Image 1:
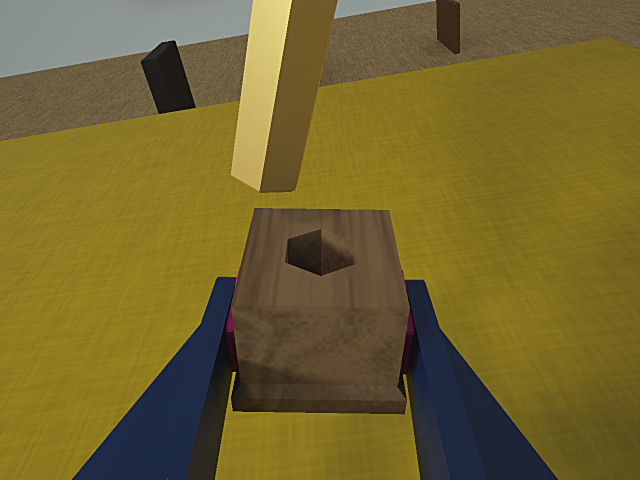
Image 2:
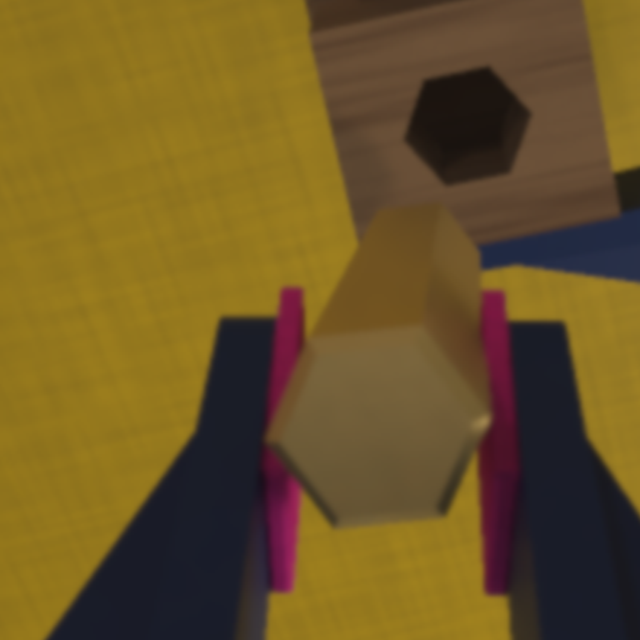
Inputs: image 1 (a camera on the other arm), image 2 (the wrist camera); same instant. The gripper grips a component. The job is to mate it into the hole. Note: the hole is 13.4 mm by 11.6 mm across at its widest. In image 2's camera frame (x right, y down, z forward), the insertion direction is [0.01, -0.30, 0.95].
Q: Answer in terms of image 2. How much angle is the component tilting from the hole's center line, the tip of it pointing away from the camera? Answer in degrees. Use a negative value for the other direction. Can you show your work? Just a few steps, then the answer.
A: Tip at [416, 258]
50 mm back along its center line: [389, 377]
If it were straight, that would be at [425, 528]
The difference has a component of 145.5 px toward the camera
At about 14.33 px/mm, that's 145.5 / 14.33 = 10.2 mm
Its back end leans asin(10.2 / 50) = 12° that way, so its tip points away from the camera
Final answer: 12
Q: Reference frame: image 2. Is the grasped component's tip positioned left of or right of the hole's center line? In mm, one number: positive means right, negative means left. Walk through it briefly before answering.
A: Tip at [416, 258], hole at [467, 127]
Gap along the axis ≈ 9.4 mm
Pushed straight in, it lands at [415, 227]
Its miss has a component of 61.2 px left
Scale that way ≈ 9.75 px/mm
Offset = 61.2 / 9.75 = 6.3 mm
Final answer: -6.3
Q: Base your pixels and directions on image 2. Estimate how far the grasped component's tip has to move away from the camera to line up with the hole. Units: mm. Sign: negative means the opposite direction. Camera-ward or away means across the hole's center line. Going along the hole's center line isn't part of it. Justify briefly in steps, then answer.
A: Image 2: tip at [416, 258], hole at [467, 127]
Image 1: tip at [265, 178], hole at [321, 250]
Let g be the gap along the axis, d the offset away from image 2's camera, and s the offset to the right in image 2
s ≈ -6.3 mm
In image 2 it looks 11.7 mm out along the axis: 0.26 g + 0.96 d + 0.08 s = 11.7
In image 1 it looks 11.9 mm out along the axis: 0.81 g + 0.06 d - 0.58 s = 11.9
Solving: g = 9.4 mm, d = 10.2 mm
Final answer: -10.2
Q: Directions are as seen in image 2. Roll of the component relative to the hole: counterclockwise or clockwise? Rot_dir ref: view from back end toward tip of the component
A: Clockwise
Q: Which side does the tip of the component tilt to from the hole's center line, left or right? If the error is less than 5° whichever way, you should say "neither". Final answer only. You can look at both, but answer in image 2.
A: neither
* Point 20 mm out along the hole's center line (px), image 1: [322, 136]
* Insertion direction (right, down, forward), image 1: [-0.01, 0.83, 0.56]
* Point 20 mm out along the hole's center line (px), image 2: [477, 184]
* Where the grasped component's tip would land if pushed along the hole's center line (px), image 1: [268, 226]
